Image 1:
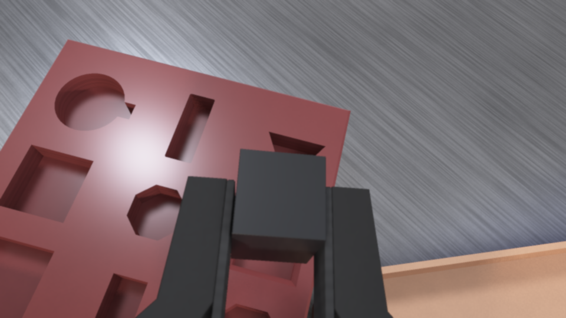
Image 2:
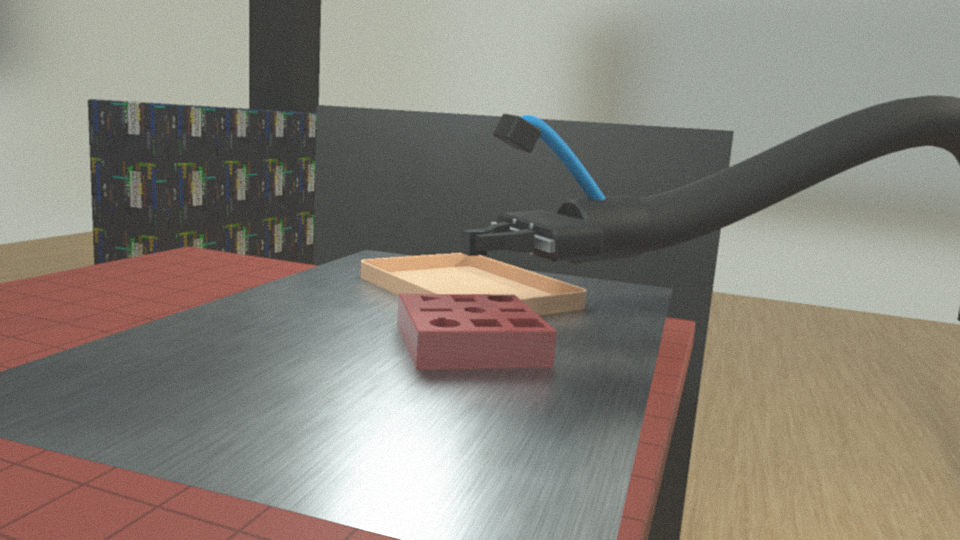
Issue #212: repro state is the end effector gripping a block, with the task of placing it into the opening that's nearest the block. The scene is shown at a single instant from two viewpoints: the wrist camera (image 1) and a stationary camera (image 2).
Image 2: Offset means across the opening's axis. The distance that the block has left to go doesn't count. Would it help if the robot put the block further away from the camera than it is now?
No
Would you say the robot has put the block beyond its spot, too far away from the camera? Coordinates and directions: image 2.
Yes
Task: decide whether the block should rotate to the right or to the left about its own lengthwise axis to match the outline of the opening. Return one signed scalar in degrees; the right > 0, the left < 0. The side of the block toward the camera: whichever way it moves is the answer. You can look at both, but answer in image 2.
-11.6
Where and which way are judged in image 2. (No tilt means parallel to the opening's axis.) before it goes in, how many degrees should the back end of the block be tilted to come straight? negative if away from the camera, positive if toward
+2.0°
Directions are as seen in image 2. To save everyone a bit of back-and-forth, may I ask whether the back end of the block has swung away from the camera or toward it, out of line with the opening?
Away
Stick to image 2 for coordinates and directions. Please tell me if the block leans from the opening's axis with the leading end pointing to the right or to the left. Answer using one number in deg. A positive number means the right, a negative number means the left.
+2.4
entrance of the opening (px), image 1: [269, 241]
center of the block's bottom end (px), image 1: [270, 224]
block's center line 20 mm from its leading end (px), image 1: [280, 196]
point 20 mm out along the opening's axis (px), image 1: [272, 226]
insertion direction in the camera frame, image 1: [-0.07, 0.41, 0.91]
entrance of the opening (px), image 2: [465, 298]
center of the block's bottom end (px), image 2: [473, 254]
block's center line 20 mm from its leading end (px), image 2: [474, 233]
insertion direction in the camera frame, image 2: [-0.06, 0.98, 0.19]
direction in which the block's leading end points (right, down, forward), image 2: [-0.02, 0.99, 0.16]
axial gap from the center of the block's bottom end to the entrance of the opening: 42.7 mm
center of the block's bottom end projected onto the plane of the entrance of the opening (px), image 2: [471, 298]
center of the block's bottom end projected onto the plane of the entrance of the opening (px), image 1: [265, 258]
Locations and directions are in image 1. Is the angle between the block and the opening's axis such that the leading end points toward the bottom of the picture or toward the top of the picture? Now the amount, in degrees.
down, 1.3°
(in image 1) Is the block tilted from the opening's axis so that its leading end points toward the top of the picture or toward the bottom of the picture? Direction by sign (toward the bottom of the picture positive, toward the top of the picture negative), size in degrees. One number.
+1.3
